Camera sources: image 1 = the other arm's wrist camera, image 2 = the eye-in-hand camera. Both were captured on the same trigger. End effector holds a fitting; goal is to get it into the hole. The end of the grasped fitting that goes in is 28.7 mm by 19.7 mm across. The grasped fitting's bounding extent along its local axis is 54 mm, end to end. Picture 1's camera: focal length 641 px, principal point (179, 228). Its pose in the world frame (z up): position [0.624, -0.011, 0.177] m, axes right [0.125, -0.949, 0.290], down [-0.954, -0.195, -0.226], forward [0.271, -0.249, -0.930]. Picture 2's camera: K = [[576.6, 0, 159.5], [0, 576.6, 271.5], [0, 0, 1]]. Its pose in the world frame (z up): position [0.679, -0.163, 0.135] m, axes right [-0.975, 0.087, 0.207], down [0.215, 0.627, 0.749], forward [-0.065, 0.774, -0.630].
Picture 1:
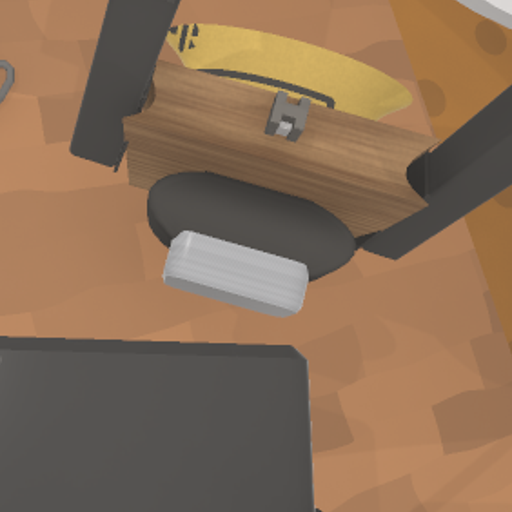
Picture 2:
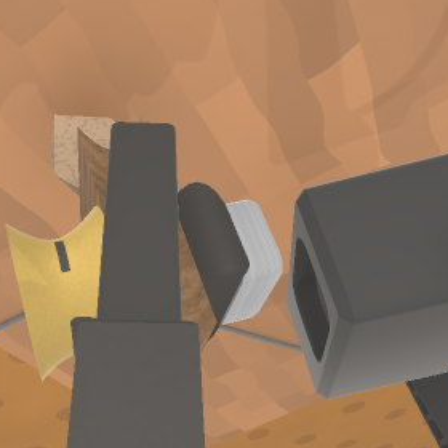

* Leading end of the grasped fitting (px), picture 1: (227, 297)
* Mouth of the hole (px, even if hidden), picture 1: (152, 350)
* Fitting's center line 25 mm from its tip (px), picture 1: (256, 186)
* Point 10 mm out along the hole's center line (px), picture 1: (153, 298)
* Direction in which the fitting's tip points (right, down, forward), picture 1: [-0.27, 0.94, -0.21]
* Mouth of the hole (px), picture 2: (309, 302)
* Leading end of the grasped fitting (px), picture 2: (254, 260)
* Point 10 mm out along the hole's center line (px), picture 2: (270, 311)
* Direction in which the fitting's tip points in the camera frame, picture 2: [0.95, -0.21, 0.22]
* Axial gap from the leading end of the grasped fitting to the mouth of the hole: 12.2 mm
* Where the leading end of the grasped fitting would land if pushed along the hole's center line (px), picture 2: (304, 248)
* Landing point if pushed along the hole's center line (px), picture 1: (227, 356)
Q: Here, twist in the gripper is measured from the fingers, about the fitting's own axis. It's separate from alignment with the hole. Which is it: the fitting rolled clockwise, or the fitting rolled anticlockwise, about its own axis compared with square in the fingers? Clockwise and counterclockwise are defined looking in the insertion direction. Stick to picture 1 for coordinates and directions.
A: Clockwise
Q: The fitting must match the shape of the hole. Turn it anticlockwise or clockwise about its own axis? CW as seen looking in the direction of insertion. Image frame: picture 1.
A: Anticlockwise
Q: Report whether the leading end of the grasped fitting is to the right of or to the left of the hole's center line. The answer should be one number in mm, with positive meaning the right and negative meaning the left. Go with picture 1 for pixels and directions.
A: 14.9
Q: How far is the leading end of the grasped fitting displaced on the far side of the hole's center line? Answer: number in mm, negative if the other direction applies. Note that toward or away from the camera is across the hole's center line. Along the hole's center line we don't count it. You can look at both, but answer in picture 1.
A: 9.1
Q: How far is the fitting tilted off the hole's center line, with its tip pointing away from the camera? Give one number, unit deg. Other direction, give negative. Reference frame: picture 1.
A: 5
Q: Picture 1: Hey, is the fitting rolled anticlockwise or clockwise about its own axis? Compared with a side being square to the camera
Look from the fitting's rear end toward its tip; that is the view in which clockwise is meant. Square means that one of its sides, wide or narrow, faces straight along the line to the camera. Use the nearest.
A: Anticlockwise
